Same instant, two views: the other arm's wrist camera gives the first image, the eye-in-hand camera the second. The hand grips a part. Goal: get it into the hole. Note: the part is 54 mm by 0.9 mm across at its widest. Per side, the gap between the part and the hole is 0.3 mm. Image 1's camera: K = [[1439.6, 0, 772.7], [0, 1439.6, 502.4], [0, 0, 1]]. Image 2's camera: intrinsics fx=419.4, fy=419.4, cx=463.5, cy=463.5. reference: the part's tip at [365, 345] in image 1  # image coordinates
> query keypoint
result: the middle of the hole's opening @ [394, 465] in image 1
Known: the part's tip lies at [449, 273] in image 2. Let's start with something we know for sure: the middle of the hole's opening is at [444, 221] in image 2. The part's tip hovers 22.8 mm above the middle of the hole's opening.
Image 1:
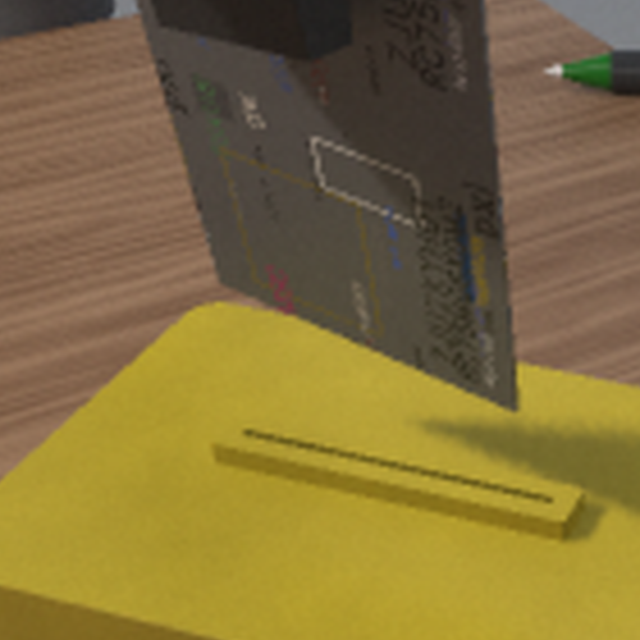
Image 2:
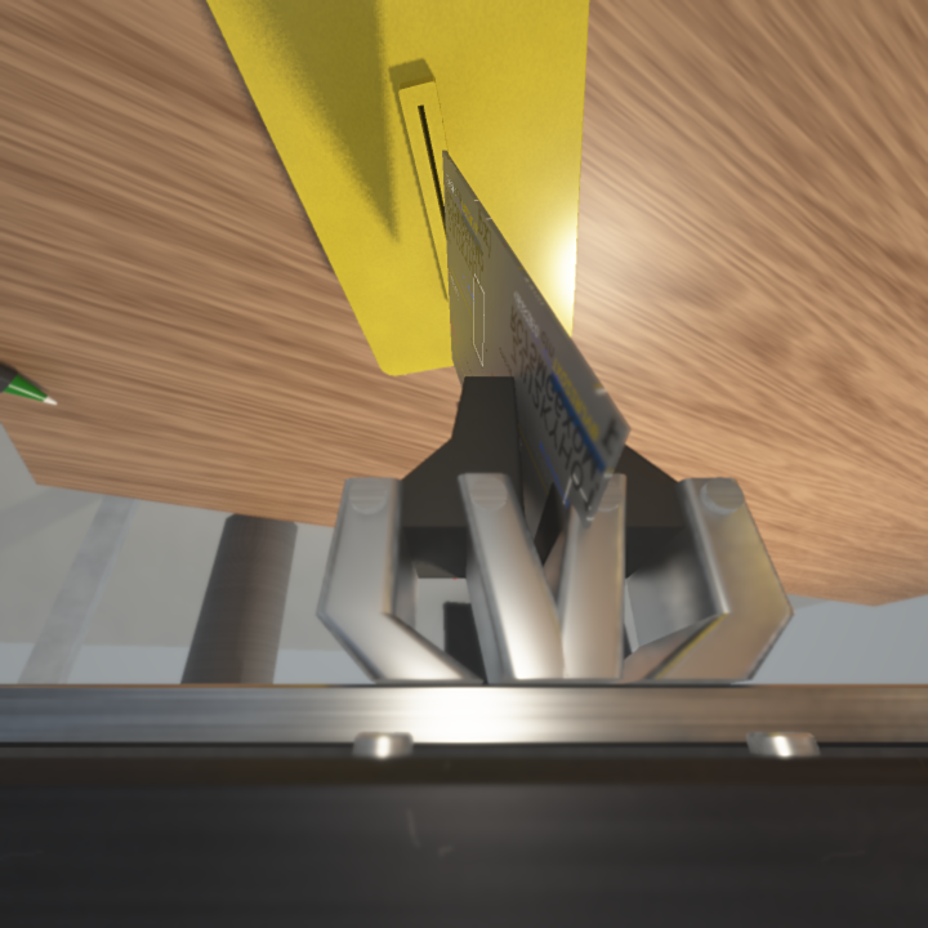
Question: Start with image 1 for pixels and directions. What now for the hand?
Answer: Swing the part's back end 11° away from the viewer, pivoting on its leading end. Turn it 10° anticlockwise, as seen from its back end. Move the part 1.6 mm to the right and 1.0 mm toward the viewer. Then slide it straight in.
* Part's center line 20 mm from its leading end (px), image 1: [345, 245]
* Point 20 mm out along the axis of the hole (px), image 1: [379, 363]
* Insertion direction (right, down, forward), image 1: [-0.05, 0.76, 0.64]
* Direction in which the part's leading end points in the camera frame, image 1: [-0.08, 0.62, 0.78]
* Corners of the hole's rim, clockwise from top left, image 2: [418, 110], [424, 108], [463, 298], [459, 299]
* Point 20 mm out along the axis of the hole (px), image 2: [447, 260]
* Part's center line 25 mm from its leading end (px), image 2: [470, 325]
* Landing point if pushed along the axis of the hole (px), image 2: [446, 227]
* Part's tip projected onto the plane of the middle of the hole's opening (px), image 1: [384, 463]
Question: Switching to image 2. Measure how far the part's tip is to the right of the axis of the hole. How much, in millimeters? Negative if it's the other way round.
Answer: 0.3
